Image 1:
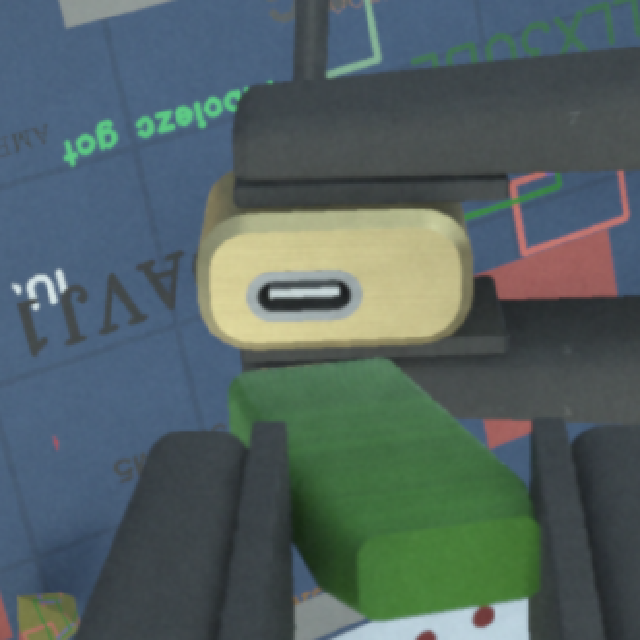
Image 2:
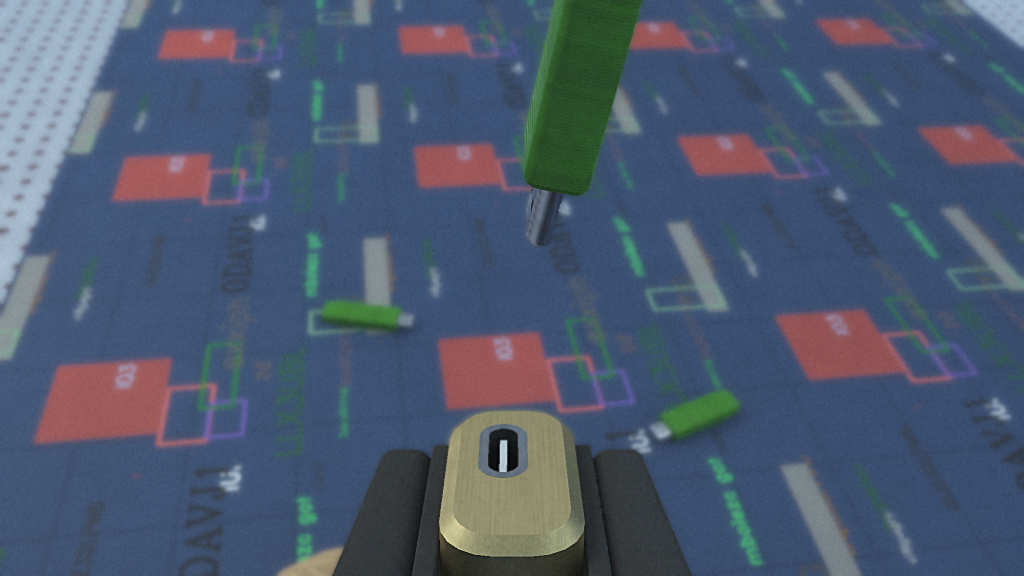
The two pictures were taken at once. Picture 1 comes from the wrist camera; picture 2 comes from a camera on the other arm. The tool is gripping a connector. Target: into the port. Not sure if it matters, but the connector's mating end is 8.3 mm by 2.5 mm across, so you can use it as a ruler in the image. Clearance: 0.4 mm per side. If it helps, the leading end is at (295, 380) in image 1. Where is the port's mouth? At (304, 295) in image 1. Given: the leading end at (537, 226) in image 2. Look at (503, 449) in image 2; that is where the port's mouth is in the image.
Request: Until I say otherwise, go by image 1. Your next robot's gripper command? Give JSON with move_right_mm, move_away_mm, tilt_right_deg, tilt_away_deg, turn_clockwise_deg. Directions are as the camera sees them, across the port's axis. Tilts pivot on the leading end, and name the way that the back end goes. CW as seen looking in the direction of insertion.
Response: {"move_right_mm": 0.7, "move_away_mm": 3.4, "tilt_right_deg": -12, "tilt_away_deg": 13, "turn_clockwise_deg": 0}

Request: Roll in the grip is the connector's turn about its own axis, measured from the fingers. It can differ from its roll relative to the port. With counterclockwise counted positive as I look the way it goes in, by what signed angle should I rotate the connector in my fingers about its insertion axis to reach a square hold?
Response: -2°

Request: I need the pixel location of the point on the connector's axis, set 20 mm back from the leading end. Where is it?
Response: (351, 448)

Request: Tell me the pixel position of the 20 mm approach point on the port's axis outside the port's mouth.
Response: (303, 390)

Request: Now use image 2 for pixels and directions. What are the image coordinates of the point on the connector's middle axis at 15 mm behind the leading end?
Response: (574, 83)

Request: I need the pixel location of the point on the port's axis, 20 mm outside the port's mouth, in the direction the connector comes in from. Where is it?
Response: (502, 275)

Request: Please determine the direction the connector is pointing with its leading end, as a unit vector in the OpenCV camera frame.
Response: [-0.20, 0.82, 0.53]

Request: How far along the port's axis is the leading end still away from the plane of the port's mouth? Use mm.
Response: 25.0 mm

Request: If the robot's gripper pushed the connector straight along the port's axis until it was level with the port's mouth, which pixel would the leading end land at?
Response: (535, 447)

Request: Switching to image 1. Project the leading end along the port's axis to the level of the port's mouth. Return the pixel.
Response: (298, 262)

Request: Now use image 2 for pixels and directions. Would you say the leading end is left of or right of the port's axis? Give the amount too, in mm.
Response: 3.5 mm right

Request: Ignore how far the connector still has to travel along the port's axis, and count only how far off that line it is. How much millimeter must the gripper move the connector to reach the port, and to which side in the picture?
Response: 3.5 mm to the left
